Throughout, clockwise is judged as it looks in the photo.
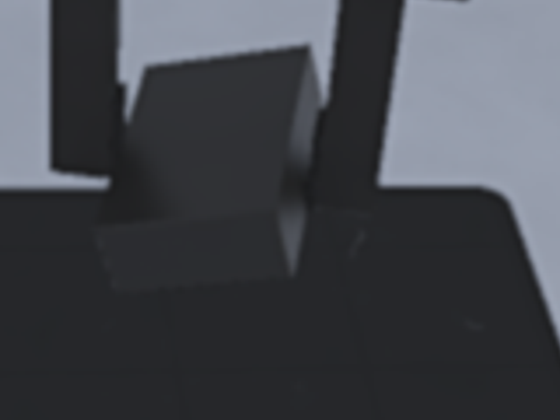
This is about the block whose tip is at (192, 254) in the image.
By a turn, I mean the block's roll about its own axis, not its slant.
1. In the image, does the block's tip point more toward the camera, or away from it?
toward
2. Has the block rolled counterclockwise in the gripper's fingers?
yes
